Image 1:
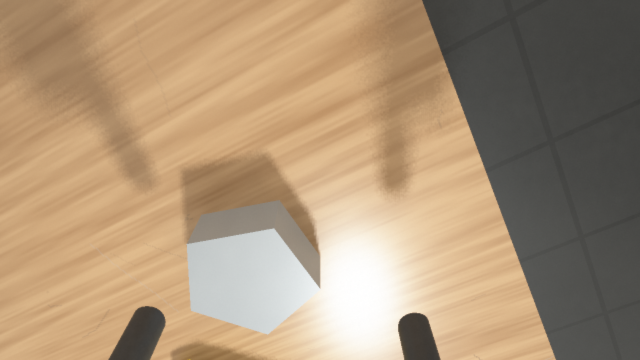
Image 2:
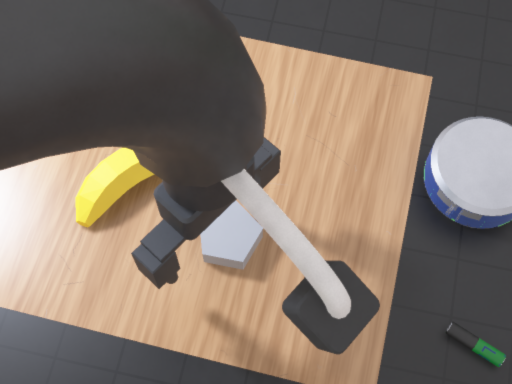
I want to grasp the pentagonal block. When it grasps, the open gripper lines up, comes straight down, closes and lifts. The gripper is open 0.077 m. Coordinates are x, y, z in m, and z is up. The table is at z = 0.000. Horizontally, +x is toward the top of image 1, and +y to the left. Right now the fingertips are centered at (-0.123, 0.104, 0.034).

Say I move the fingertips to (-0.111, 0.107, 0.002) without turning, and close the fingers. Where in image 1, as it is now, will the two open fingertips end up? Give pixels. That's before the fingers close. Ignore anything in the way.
(180, 232) and (378, 238)

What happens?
It's held firmly, and lifts cleanly.

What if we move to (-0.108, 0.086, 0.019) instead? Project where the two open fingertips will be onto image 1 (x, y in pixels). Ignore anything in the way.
(222, 250) and (443, 256)
